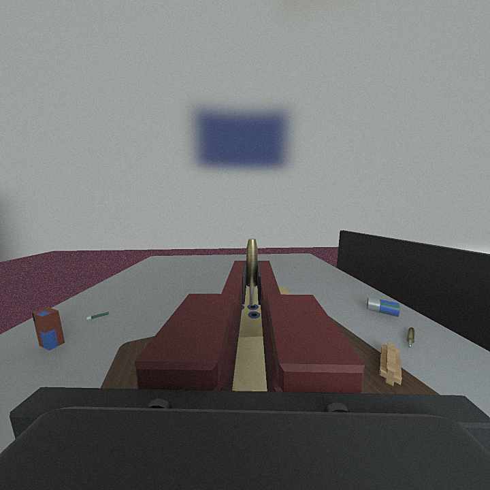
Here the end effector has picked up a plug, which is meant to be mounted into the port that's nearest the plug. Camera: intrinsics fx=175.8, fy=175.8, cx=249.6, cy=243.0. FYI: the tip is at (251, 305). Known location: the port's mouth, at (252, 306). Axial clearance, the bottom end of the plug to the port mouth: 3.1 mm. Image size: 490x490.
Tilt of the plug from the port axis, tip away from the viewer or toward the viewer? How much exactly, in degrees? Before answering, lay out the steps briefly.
If it were straight, the plug would be seen about 61° from end-on
It's seen about 61° from end-on
Its top leans 61 - 61 = 0°
=> 0 degrees
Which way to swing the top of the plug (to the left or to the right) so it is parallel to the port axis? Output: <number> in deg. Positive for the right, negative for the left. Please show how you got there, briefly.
Tip at (251, 305)
50 mm back along its center line: (252, 246)
If it were straight, that would be at (252, 247)
The difference has a component of 0.0 px to the left
At about 1.25 px/mm, that's 0.0 / 1.25 = 0.0 mm
Its top leans asin(0.0 / 50) = 0° that way
=> 0
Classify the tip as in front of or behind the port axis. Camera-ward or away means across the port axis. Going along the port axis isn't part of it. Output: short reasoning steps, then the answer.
Tip at (251, 305), port at (252, 306)
Gap along the axis ≈ 3.1 mm
Pushed straight in, it lands at (251, 308)
Its miss has a component of 1.6 px toward the viewer
Scale that way ≈ 0.62 px/mm
Offset = 1.6 / 0.62 = 2.6 mm
=> in front
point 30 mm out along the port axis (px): (253, 273)
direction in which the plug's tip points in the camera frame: [0.00, 0.99, 0.16]
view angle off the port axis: 60 degrees
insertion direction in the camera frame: [0.00, 0.98, 0.17]
